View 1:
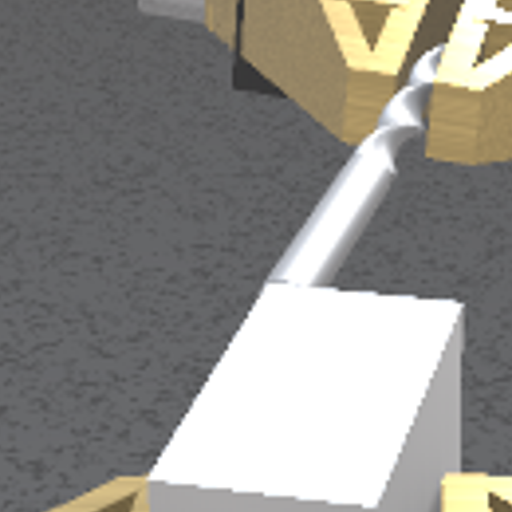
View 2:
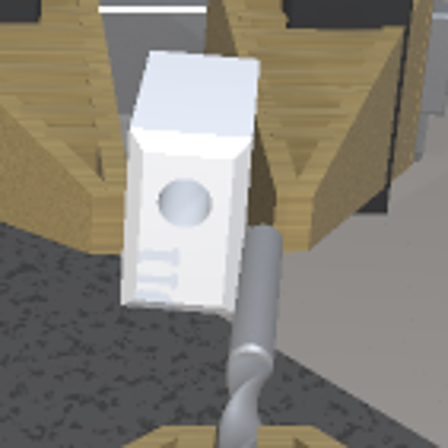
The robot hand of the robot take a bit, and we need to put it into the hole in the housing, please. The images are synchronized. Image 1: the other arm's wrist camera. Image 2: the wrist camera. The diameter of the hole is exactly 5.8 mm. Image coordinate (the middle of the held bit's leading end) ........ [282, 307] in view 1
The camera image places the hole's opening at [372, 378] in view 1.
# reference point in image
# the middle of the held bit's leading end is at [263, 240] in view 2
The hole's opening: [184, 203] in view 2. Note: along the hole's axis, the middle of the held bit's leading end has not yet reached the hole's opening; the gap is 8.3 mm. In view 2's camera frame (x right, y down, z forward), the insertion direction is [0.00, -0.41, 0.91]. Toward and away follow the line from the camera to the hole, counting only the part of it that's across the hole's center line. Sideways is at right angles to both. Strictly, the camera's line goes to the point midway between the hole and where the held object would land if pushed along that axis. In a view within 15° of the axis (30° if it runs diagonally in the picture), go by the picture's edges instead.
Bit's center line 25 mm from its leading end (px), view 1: [367, 176]
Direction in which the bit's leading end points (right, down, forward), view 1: [-0.23, 0.39, -0.89]
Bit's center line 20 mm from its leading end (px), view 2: [253, 337]
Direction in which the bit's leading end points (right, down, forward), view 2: [0.02, -0.43, 0.90]
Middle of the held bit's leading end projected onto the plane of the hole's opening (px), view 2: [265, 207]
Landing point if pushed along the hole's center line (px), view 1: [250, 360]

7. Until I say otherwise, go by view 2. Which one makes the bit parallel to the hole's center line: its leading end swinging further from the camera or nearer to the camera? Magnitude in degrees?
1° further

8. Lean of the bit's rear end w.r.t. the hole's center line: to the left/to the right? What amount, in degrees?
1° left

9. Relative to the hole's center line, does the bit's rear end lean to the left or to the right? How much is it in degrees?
1° left

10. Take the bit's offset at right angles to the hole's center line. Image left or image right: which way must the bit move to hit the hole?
Image left
